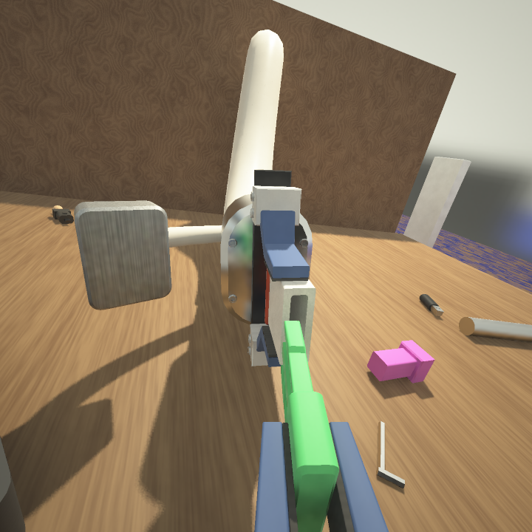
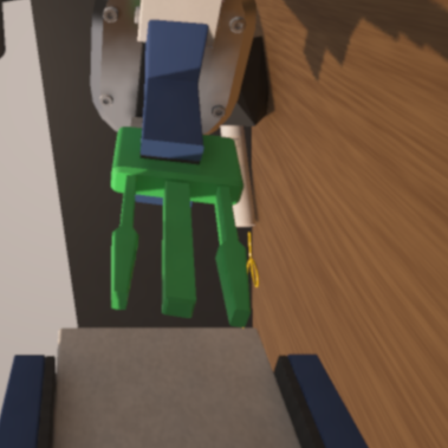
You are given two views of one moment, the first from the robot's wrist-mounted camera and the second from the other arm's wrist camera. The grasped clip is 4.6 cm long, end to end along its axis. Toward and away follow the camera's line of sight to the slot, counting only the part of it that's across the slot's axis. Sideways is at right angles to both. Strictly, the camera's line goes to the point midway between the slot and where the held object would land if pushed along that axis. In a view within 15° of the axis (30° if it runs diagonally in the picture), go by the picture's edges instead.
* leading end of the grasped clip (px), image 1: [289, 346]
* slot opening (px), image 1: [297, 328]
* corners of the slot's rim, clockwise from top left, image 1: [291, 295], [308, 294], [302, 357], [286, 358]
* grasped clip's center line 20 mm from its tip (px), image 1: [296, 396]
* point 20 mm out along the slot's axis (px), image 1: [313, 364]
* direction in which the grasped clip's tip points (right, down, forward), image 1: [-0.02, -0.45, 0.89]
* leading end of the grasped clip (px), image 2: [178, 309]
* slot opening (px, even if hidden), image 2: [156, 350]
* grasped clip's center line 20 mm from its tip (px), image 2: [176, 219]
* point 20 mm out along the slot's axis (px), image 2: [143, 256]
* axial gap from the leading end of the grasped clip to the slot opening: 5 mm
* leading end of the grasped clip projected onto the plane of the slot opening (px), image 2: [184, 336]
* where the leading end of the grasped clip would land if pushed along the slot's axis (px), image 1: [286, 338]
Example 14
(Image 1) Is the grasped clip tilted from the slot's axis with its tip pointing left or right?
right
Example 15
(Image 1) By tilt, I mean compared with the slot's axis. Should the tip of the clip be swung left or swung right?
It should be swung left.
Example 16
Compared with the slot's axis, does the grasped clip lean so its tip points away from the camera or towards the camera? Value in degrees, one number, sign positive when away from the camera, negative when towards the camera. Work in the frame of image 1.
-5
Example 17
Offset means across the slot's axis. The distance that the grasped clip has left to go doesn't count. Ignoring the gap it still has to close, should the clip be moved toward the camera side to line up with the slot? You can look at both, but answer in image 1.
Yes
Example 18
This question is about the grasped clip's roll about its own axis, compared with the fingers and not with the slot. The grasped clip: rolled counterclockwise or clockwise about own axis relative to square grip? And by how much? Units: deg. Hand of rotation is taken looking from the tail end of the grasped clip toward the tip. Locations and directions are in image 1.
0°
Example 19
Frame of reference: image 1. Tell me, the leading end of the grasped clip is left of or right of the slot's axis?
left
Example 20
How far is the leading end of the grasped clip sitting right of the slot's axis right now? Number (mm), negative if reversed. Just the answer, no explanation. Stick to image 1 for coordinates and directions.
-5
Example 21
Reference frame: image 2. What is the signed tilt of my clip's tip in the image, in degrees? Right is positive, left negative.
-10°
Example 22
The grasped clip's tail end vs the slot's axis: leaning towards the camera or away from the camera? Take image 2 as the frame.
towards
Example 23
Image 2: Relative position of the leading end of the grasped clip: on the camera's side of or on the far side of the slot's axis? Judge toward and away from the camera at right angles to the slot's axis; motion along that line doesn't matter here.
camera's side
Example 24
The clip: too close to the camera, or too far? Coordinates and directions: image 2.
Too close
